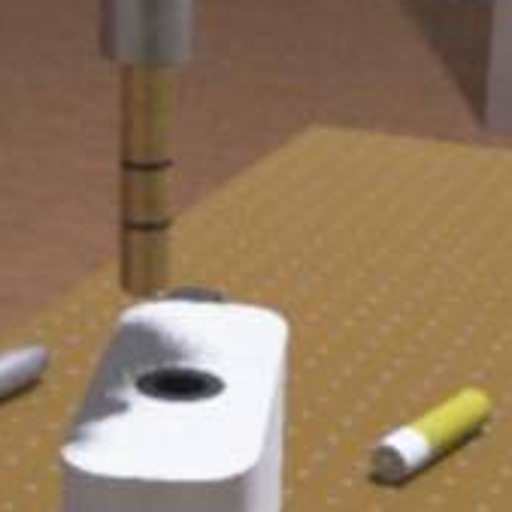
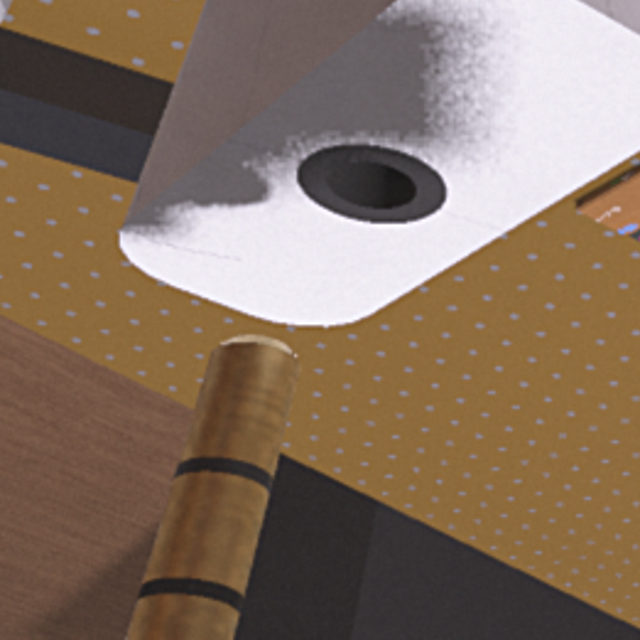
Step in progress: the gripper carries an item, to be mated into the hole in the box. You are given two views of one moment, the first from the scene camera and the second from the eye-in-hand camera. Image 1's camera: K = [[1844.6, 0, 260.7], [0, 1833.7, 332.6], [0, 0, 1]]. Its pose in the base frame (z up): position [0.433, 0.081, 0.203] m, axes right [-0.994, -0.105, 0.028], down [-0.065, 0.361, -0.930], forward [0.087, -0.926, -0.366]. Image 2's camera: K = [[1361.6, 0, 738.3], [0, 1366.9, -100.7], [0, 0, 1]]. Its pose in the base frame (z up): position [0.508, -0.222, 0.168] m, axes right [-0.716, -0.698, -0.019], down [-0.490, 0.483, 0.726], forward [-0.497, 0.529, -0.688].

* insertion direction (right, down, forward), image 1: [-0.03, 0.93, 0.37]
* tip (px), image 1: [145, 292]
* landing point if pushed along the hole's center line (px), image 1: [144, 394]
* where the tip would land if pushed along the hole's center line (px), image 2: [304, 183]
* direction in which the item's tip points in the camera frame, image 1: [-0.03, 0.93, 0.37]
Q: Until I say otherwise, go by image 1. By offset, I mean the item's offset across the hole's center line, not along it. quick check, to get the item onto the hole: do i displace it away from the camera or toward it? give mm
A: away from the camera, 3 mm
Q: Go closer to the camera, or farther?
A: Farther.
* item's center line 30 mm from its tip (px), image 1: [146, 53]
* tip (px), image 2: [259, 349]
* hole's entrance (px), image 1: [180, 385]
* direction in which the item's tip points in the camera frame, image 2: [0.02, -0.73, 0.69]
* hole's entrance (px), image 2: [372, 185]
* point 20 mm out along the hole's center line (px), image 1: [182, 237]
